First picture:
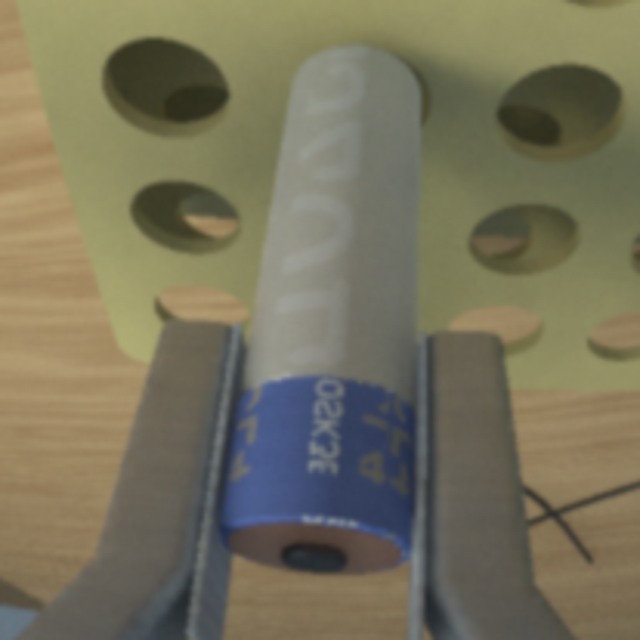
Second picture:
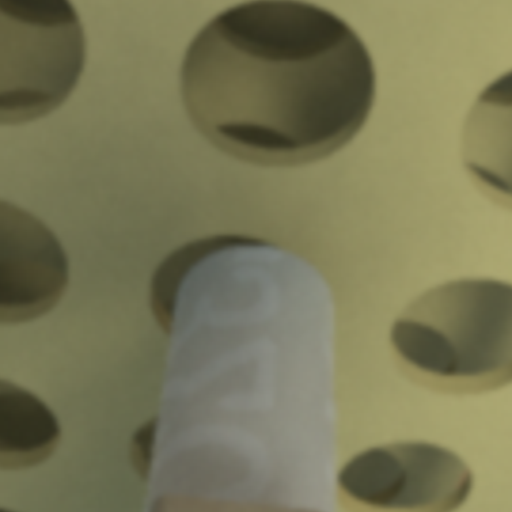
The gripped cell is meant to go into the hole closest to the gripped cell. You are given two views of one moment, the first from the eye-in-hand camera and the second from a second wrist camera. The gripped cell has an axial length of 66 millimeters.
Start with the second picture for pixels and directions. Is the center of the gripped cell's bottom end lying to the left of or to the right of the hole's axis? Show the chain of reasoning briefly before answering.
Leading end at [255, 305], hole at [232, 301]
Gap along the axis ≈ 1.4 mm
Pushed straight in, it lands at [255, 297]
Its miss has a component of 23.2 px right
Scale that way ≈ 8.44 px/mm
Offset = 23.2 / 8.44 = 2.7 mm
Answer: right

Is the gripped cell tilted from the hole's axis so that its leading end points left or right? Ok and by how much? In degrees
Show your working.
Leading end at [255, 305]
20 mm back along its center line: [246, 432]
If it were straight, that would be at [246, 434]
The difference has a component of 0.1 px left
At about 9.7 px/mm, that's 0.1 / 9.7 = 0.0 mm
Its back end leans asin(0.0 / 20) = 0° that way
Answer: 0°
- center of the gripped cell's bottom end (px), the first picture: [356, 94]
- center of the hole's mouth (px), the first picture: [363, 102]
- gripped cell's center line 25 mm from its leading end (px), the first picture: [343, 229]
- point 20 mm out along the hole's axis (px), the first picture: [356, 205]
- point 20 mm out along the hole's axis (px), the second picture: [220, 427]
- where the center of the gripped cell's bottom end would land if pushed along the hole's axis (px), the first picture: [356, 88]
